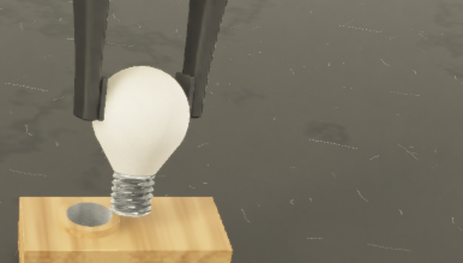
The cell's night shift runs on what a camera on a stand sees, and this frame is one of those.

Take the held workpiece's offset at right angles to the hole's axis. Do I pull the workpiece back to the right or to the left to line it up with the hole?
left
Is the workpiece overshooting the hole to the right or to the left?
right
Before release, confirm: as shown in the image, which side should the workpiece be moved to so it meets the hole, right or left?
Left
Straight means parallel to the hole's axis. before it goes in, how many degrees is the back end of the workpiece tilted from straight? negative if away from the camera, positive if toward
-16°
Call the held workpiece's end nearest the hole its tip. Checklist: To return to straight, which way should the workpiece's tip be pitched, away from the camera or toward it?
The tip should be pitched 16° away from the camera.
